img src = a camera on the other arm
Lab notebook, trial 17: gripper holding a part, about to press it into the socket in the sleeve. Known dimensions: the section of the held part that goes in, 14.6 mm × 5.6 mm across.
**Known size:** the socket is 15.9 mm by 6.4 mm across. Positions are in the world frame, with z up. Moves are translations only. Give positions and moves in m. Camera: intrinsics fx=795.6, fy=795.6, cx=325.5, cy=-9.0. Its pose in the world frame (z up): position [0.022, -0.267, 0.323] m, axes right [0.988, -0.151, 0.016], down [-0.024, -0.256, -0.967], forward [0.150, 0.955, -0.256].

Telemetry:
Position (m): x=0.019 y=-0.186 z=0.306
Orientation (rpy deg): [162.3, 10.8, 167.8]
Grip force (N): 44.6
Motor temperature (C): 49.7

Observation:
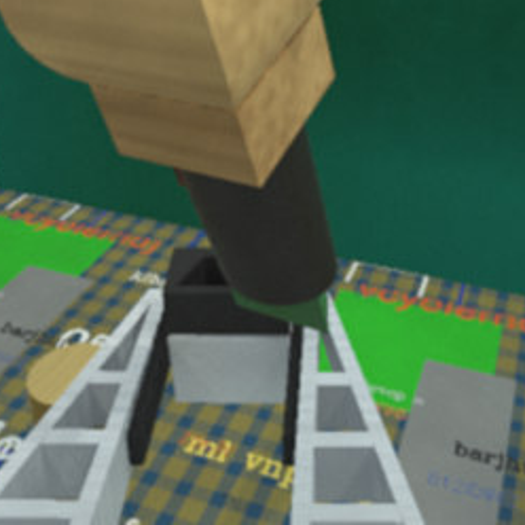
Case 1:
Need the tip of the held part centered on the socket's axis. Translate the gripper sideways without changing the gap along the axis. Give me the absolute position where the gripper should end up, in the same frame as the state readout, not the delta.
x=0.010 y=-0.167 z=0.309
